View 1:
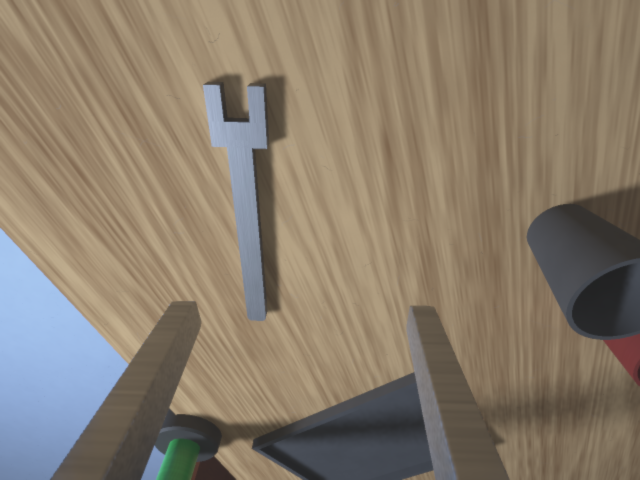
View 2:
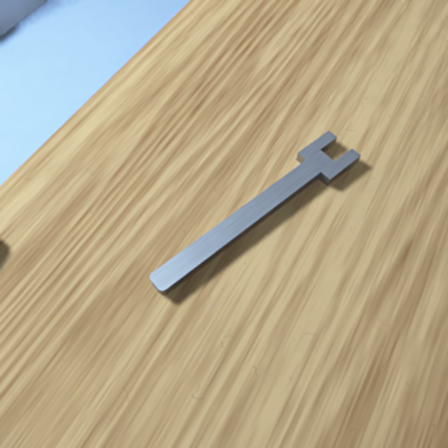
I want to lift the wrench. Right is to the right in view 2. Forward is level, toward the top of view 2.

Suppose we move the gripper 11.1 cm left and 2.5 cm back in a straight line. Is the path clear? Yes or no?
Yes
